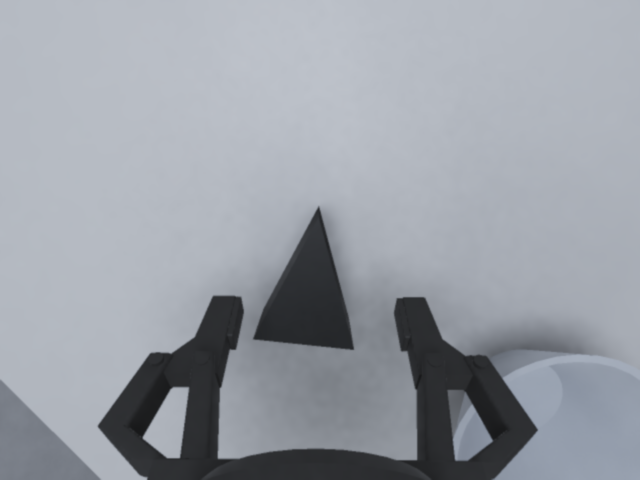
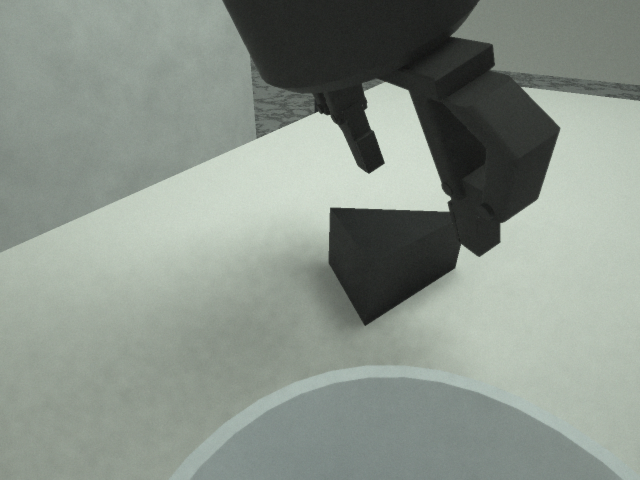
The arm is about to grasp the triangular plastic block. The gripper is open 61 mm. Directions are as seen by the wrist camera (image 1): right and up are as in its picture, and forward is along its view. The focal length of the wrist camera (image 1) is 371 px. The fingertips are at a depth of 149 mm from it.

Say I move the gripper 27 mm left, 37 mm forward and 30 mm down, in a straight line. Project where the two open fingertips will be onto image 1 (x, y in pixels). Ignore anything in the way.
(204, 350) and (326, 351)

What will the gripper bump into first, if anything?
The triangular plastic block

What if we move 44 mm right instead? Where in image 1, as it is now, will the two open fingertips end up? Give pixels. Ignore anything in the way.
(352, 303) and (503, 304)

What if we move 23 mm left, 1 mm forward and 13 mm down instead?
(187, 333) and (338, 335)
